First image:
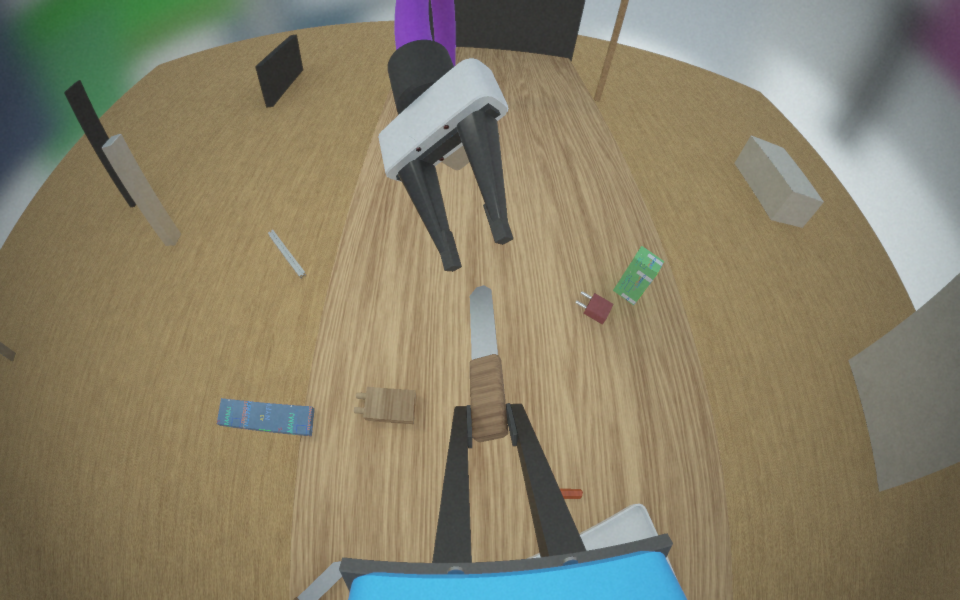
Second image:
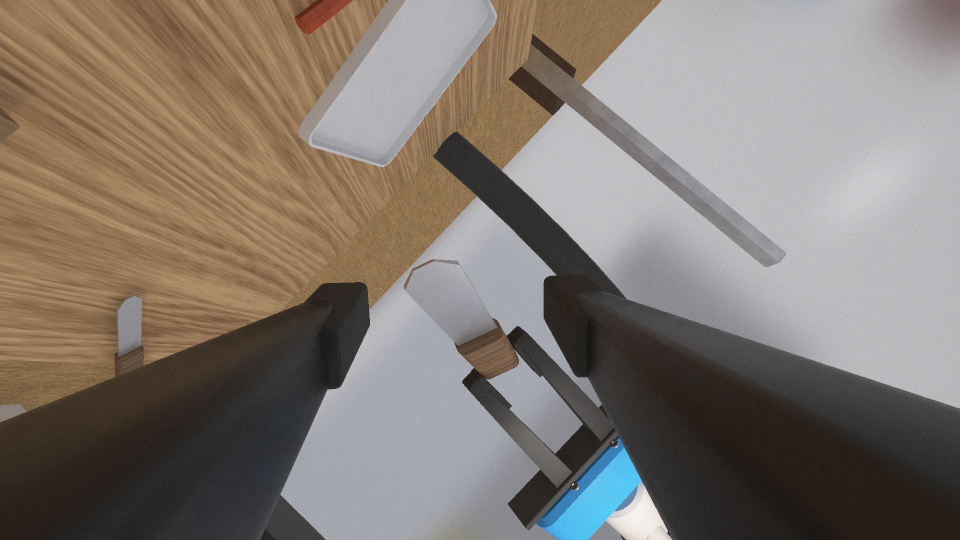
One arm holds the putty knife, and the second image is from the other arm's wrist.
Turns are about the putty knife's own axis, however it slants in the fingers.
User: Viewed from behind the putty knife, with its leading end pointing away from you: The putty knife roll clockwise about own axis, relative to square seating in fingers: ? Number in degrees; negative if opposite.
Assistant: -20
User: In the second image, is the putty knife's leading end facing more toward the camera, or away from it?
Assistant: Toward
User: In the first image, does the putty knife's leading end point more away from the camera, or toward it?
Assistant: Away
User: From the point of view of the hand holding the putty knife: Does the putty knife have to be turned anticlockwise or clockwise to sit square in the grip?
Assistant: Clockwise
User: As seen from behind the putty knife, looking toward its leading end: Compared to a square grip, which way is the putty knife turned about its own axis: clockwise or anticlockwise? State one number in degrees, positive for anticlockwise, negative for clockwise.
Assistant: +20
